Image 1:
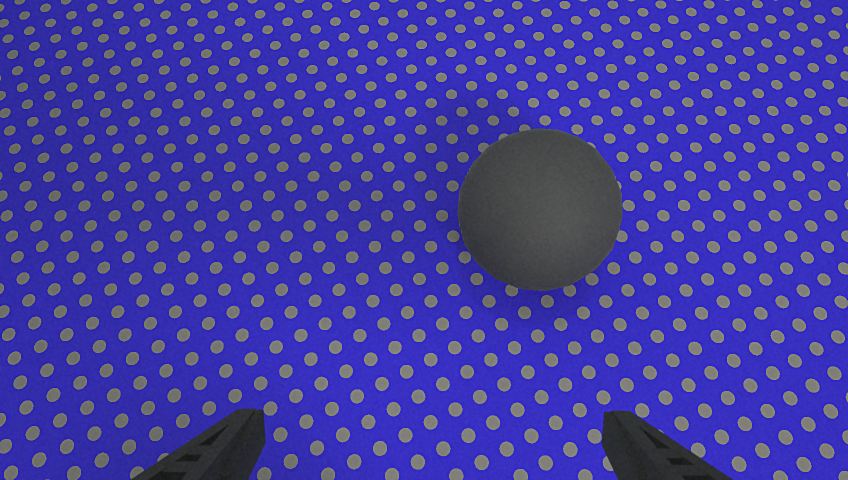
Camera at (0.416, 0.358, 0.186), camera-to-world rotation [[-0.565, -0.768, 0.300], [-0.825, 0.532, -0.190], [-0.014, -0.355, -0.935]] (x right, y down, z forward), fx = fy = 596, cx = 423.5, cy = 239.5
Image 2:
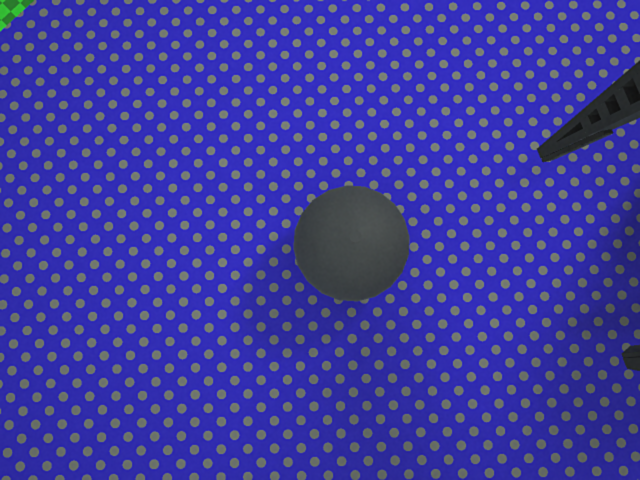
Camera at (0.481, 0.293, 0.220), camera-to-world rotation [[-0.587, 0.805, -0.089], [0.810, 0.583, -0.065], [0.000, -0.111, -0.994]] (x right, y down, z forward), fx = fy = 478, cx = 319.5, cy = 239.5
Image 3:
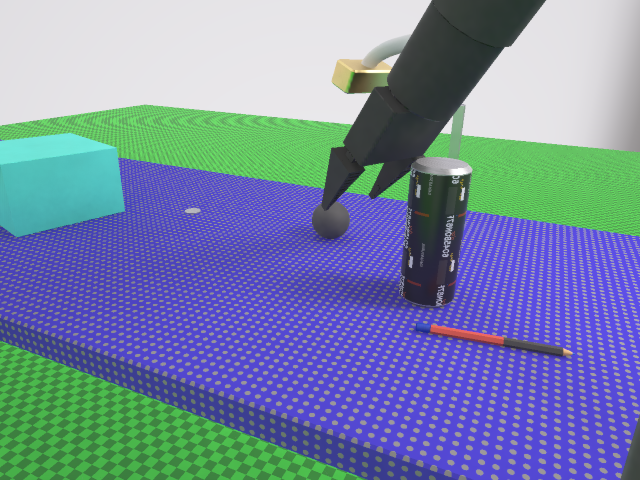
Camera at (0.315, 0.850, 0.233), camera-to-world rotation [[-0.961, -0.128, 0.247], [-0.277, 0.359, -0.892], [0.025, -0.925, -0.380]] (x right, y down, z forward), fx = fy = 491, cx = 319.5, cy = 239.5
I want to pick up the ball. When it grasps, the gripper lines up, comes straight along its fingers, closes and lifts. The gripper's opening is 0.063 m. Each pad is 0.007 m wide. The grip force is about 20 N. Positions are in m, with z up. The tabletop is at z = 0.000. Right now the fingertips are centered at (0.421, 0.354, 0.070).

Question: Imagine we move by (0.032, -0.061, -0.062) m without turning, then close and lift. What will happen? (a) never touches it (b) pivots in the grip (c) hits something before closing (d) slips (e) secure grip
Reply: e

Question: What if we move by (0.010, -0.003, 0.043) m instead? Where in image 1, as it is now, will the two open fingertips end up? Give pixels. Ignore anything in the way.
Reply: (157, 325) and (657, 327)

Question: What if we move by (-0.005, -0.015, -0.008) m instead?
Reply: (352, 403) and (666, 405)

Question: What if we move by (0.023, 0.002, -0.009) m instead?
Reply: (213, 342) and (510, 343)
